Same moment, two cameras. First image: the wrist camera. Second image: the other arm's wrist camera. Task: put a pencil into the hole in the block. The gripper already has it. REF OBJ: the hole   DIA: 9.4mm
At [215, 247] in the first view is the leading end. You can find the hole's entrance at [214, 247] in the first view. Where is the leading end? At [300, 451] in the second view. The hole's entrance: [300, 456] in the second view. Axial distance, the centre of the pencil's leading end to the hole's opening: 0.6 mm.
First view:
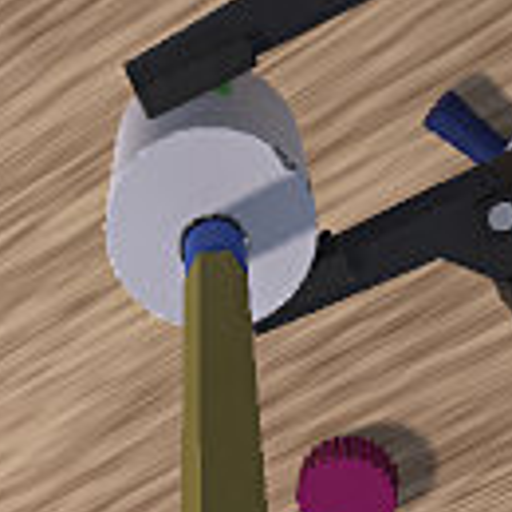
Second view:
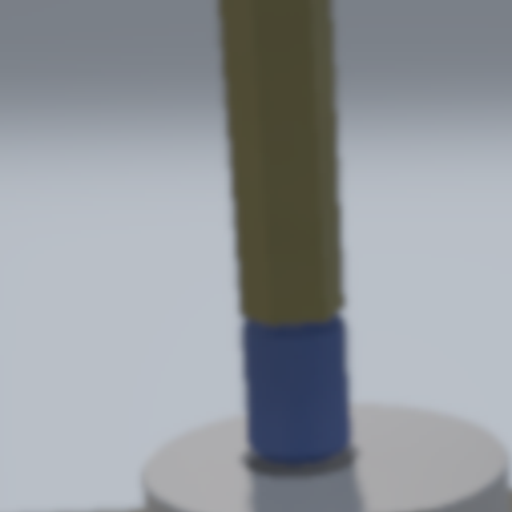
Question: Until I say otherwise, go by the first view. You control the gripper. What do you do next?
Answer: It's lined up and straight, so slide it straight in.
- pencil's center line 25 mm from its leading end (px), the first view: [217, 313]
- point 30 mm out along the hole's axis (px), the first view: [217, 327]
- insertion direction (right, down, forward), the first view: [-0.05, -0.48, 0.88]
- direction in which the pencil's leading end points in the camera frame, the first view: [-0.05, -0.48, 0.88]
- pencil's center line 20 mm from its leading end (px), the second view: [287, 217]
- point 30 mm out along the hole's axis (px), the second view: [279, 98]
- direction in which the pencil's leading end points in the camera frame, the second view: [0.04, 0.94, 0.33]
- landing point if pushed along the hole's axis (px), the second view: [300, 457]
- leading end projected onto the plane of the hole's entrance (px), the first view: [215, 246]
